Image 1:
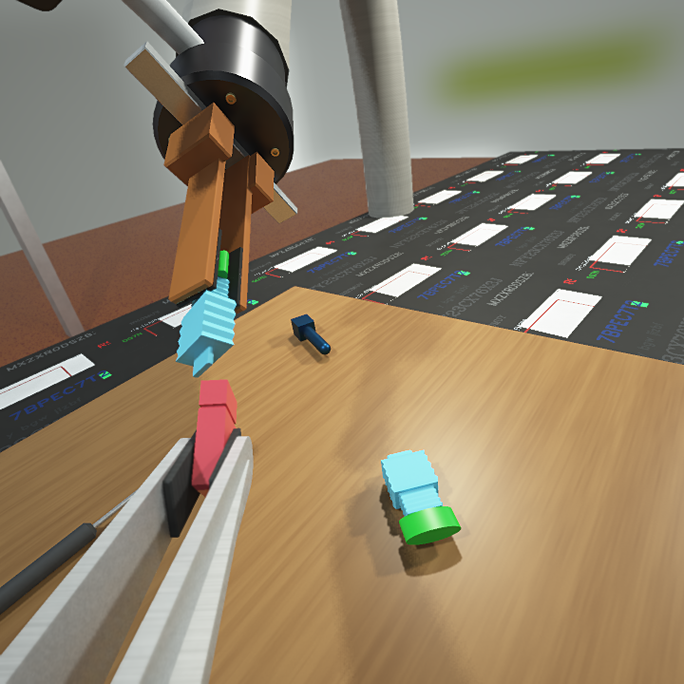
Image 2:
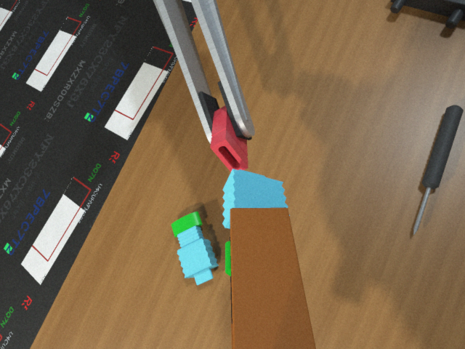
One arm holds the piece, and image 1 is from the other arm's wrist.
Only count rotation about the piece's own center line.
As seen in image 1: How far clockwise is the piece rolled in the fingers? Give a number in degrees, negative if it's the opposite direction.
-19.1

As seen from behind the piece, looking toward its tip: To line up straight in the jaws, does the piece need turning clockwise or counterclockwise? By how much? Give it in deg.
19.1° counterclockwise
